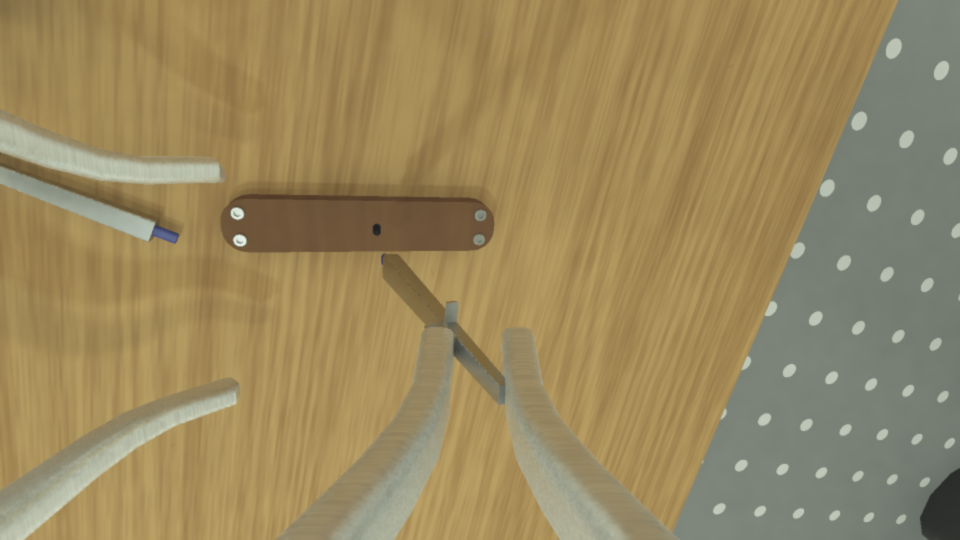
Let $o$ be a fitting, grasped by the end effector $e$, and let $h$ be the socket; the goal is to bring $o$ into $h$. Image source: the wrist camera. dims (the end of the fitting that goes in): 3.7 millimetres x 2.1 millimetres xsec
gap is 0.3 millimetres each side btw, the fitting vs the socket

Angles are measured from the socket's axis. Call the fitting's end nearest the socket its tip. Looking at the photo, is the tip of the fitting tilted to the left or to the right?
To the left.
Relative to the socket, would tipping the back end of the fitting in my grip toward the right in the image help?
No
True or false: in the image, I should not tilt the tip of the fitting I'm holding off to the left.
True
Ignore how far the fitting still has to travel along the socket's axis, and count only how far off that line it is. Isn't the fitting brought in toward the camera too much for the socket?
No
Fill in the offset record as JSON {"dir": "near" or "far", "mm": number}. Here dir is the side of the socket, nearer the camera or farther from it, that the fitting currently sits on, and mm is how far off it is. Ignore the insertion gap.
{"dir": "far", "mm": 2.5}
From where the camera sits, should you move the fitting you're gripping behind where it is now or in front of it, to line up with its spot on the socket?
In front
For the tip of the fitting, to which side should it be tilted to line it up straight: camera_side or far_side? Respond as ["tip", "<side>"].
["tip", "far_side"]
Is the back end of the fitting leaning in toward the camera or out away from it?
away
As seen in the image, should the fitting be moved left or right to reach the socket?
Left
